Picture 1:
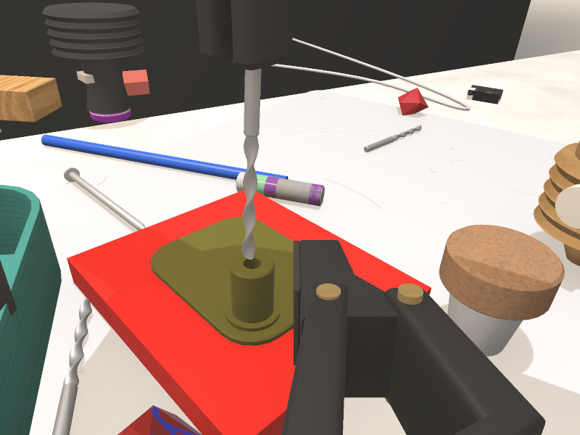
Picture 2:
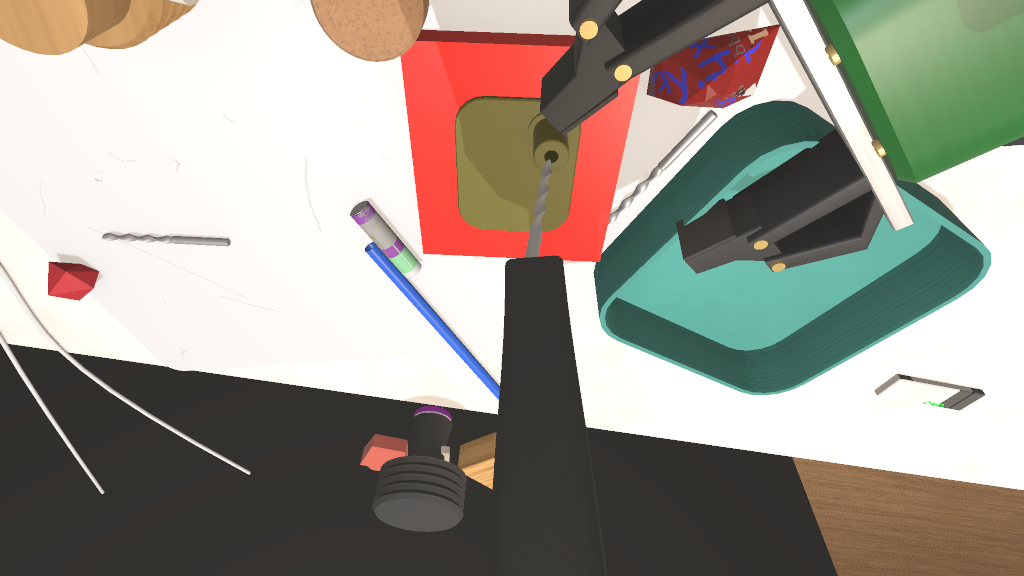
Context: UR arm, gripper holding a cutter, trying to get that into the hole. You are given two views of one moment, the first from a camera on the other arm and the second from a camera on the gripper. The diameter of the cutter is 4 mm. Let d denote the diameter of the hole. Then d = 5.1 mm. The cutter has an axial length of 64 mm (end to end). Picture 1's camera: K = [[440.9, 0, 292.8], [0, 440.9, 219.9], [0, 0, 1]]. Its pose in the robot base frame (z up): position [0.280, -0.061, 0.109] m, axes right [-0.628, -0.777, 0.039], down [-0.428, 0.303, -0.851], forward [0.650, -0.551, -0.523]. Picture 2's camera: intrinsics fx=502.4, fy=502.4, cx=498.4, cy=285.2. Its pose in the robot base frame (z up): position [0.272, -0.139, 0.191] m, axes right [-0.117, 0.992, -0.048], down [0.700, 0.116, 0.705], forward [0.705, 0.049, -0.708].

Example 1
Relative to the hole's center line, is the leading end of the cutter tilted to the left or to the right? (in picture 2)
Right

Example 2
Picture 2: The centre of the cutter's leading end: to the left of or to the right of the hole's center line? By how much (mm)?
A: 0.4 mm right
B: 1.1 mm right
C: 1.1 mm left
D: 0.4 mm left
C

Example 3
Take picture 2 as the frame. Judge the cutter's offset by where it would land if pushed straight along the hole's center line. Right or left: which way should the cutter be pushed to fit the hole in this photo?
It should be pushed to the right.

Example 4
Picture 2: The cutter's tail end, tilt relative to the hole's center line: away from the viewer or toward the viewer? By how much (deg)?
Away, 4°

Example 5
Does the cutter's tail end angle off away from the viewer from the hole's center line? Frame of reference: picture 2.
Yes

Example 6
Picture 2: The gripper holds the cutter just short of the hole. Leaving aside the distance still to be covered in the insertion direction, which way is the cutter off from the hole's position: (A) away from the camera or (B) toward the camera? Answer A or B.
A

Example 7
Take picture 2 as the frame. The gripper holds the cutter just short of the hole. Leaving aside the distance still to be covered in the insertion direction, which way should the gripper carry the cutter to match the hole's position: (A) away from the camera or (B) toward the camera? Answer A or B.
B
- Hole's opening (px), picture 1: [252, 263]
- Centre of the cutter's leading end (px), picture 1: [248, 257]
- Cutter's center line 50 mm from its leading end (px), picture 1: [253, 75]
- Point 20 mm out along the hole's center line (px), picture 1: [251, 201]
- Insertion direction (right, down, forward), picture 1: [-0.04, 0.85, 0.52]
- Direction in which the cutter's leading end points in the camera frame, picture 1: [-0.06, 0.92, 0.39]
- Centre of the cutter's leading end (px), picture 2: [548, 163]
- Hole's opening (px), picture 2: [551, 156]
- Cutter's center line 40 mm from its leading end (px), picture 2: [534, 241]
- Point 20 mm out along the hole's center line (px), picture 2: [552, 188]
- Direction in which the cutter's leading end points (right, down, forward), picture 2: [0.17, -0.75, 0.64]
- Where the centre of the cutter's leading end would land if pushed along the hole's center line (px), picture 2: [548, 163]
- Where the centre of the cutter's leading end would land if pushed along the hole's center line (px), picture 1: [248, 258]
